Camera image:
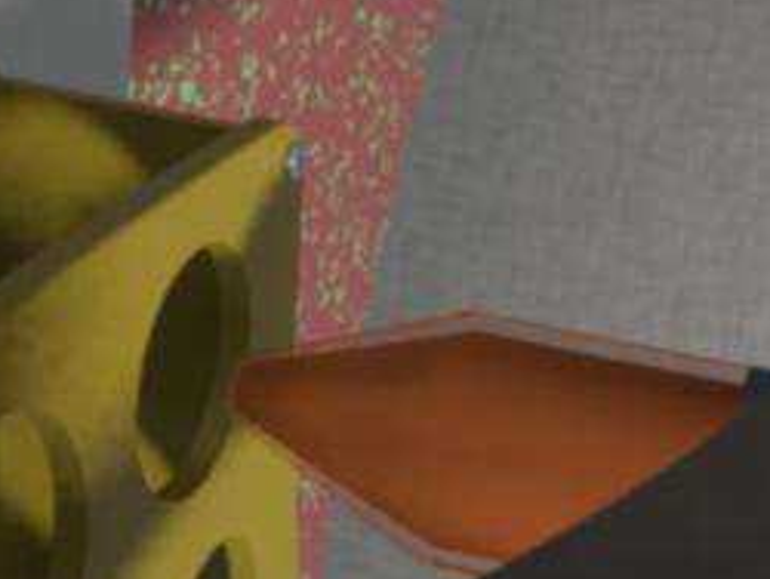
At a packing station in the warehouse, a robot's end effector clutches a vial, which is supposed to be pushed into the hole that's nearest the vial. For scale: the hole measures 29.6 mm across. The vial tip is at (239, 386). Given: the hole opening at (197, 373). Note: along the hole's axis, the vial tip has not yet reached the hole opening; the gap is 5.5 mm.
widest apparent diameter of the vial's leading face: 63 px
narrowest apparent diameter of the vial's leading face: 23 px
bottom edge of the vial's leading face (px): (232, 417)
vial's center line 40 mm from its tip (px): (588, 467)
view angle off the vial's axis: 68 deg

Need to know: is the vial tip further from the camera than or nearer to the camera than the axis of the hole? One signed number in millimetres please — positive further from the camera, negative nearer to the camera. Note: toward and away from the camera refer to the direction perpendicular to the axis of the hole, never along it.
-1

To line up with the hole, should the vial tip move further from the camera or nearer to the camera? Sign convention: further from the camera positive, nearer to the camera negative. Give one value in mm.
1

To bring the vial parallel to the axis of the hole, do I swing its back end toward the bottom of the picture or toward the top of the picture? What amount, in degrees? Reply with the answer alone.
0 deg

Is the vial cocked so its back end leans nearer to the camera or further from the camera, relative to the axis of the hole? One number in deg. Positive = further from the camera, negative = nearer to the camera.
0

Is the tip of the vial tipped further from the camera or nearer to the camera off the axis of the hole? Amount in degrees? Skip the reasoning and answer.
0 deg
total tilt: 0 deg
